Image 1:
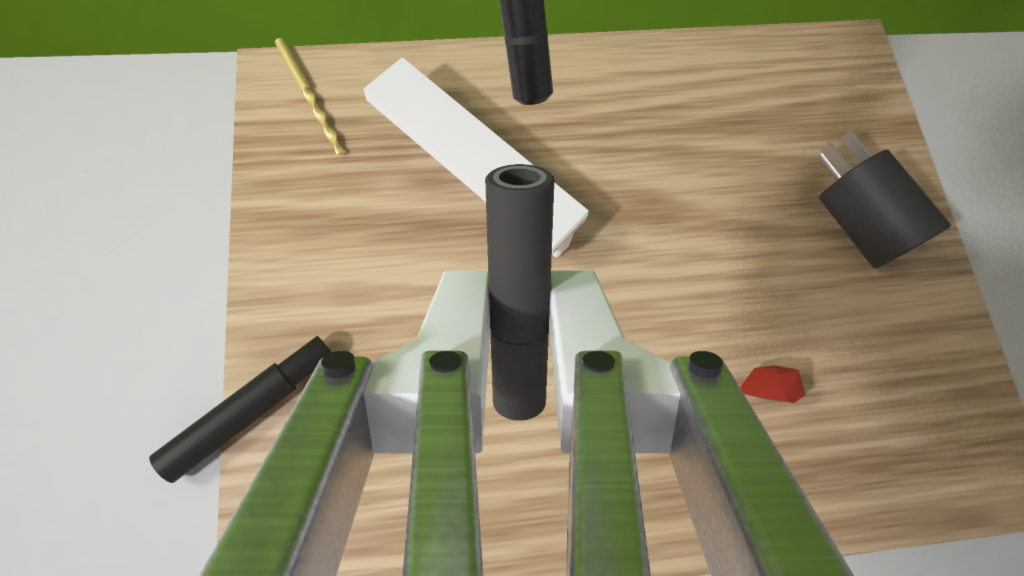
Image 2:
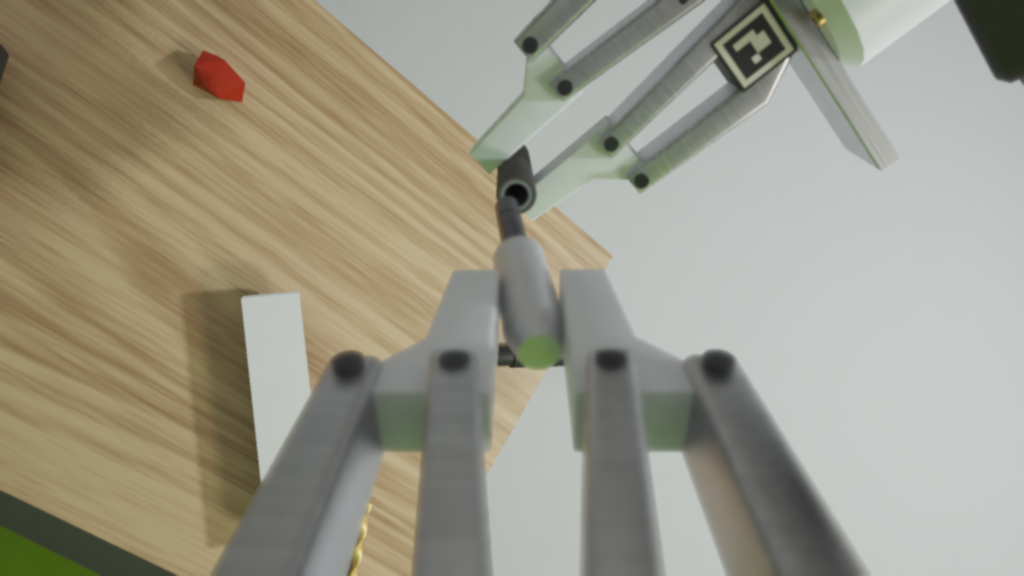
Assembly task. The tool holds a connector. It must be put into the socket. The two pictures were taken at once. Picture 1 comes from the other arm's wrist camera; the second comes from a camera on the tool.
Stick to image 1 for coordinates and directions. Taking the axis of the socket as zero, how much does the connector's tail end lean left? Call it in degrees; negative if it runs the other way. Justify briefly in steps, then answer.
Tip at (533, 100)
10 mm back along its center line: (525, 32)
If it were straight, that would be at (534, 31)
The difference has a component of 9.2 px left
At about 6.82 px/mm, that's 9.2 / 6.82 = 1.3 mm
Its tail end leans asin(1.3 / 10) = 7° that way, so its tip points right
Answer: 7
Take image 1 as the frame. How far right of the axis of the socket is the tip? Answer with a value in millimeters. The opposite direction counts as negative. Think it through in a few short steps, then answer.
Tip at (533, 100), socket at (519, 176)
Gap along the axis ≈ 12.0 mm
Pushed straight in, it lands at (532, 172)
Its miss has a component of 12.8 px right
Scale that way ≈ 6.01 px/mm
Offset = 12.8 / 6.01 = 2.1 mm
Answer: 2.1
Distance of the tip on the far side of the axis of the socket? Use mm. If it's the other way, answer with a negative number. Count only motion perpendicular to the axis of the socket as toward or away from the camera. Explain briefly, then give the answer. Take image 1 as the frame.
Image 1: tip at (533, 100), socket at (519, 176)
Image 2: tip at (506, 206), socket at (516, 195)
Let g be the gap along the axis, d the offset away from image 1's camera, and s the offset to the right in image 1
s ≈ 2.1 mm
In image 1 it looks 11.7 mm out along the axis: 0.91 g + 0.4 d = 11.7
In image 2 it looks -2.8 mm across the axis (right is positive): -0.8 d - 0.6 s = -2.8
Solving: g = 12.0 mm, d = 1.9 mm
Answer: 1.9
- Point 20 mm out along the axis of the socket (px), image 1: (520, 49)
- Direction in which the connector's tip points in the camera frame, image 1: [0.14, 0.82, 0.56]
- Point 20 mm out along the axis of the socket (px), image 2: (518, 216)
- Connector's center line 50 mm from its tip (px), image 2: (529, 308)
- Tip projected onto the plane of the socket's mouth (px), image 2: (506, 194)
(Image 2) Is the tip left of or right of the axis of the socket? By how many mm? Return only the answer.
Left, 2.8 mm
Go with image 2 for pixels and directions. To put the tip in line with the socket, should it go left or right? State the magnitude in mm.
Right, 2.8 mm
